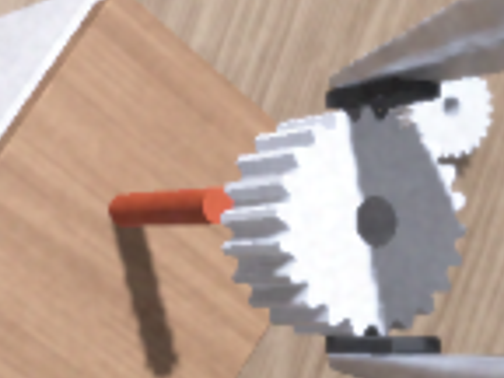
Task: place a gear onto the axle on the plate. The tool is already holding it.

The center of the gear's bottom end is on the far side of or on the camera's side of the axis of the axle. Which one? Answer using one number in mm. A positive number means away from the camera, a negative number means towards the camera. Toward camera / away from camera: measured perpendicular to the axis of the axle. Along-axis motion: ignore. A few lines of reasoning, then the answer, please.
Leading end at (315, 227), axle at (219, 205)
Gap along the axis ≈ 42.2 mm
Pushed straight on, it lands at (175, 230)
Its miss has a component of 45.3 px towards the camera
Scale that way ≈ 5.86 px/mm
Offset = 45.3 / 5.86 = 7.7 mm
Answer: -7.7
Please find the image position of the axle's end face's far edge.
(236, 205)
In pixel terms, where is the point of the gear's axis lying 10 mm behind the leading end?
(358, 223)
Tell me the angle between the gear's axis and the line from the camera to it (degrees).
33 degrees
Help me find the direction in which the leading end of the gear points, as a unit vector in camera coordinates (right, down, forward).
[-0.57, 0.00, 0.82]
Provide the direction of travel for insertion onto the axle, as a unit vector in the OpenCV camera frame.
[-0.54, -0.04, 0.84]
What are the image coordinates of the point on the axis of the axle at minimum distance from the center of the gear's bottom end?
(364, 198)
